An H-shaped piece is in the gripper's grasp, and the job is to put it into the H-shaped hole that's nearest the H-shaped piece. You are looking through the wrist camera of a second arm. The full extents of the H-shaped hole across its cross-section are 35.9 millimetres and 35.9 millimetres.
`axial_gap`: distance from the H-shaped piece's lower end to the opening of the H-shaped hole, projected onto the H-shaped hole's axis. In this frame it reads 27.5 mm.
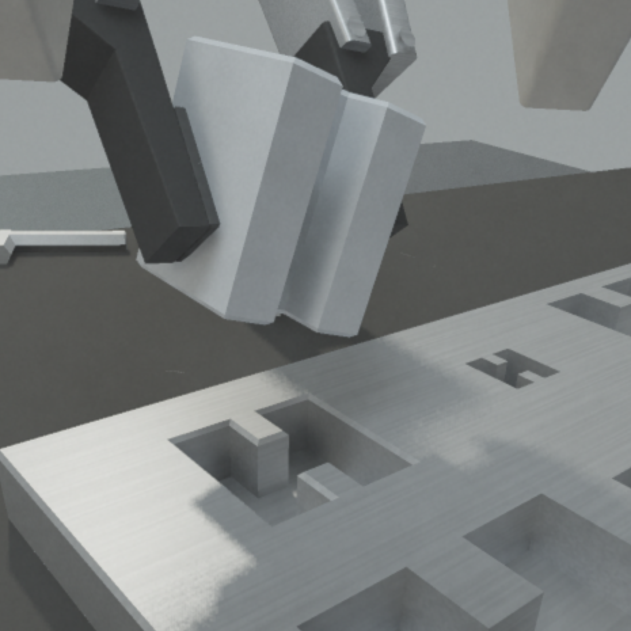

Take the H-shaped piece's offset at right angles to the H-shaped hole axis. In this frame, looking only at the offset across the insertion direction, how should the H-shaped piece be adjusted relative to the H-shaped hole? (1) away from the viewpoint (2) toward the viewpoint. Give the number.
2

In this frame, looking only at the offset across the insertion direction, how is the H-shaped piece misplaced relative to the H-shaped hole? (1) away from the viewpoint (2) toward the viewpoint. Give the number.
1

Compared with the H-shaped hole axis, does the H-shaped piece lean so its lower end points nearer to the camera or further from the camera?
Nearer

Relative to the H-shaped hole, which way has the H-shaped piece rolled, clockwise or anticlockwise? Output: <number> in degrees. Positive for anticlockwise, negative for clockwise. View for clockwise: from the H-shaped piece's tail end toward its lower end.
0

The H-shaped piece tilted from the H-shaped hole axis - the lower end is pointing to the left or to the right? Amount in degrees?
16 degrees left

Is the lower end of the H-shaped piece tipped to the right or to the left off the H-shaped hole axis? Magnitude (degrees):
16 degrees left

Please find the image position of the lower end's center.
(246, 302)

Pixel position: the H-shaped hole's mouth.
(292, 450)

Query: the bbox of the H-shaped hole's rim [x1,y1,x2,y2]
[182, 396, 400, 520]

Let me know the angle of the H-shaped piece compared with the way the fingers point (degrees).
42

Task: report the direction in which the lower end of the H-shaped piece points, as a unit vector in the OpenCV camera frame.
[-0.32, 0.89, 0.32]

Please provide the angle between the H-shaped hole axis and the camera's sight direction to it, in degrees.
59

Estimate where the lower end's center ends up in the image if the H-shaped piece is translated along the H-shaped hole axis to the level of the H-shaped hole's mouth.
(248, 420)

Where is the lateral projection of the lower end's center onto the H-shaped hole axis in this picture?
(294, 327)

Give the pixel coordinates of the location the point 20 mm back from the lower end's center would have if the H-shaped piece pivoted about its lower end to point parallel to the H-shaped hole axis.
(244, 201)
